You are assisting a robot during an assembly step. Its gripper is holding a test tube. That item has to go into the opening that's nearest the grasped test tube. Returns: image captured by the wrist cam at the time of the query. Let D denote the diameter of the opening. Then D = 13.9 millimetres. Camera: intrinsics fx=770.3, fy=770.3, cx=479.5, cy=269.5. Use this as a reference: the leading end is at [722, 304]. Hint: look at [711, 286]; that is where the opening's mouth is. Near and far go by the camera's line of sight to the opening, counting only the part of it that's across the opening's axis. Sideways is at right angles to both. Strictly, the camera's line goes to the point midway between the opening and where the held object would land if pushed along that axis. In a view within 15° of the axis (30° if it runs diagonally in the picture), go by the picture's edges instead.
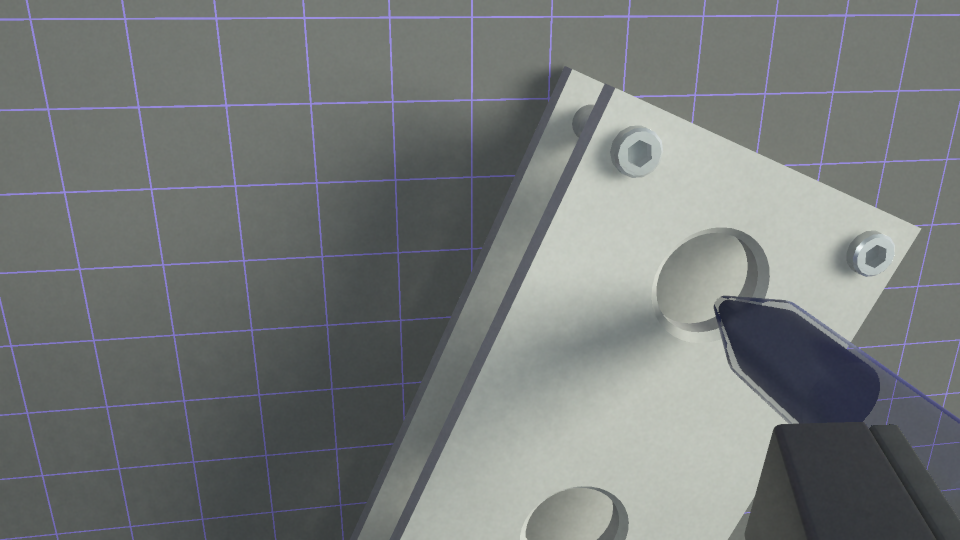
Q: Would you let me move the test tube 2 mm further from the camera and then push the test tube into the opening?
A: Not yet. That move goes the wrong way. Tilt the test tube's back end 6° nearer to the camera, pivoting on its leading end. Move the test tube 2 mm nearer to the camera. Then push it straight in.
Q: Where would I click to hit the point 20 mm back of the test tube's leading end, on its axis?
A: [825, 388]
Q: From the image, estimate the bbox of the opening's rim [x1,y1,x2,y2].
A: [659, 235, 761, 335]
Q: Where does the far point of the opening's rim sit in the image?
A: [744, 316]
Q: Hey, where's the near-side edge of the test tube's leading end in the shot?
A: [716, 299]
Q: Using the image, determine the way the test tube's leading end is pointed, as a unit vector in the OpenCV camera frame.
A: [-0.26, -0.40, 0.88]
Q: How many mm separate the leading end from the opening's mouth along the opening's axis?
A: 1 mm
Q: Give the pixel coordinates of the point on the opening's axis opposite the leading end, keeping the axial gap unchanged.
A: [715, 290]
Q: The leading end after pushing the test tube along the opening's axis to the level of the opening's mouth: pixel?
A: [718, 300]
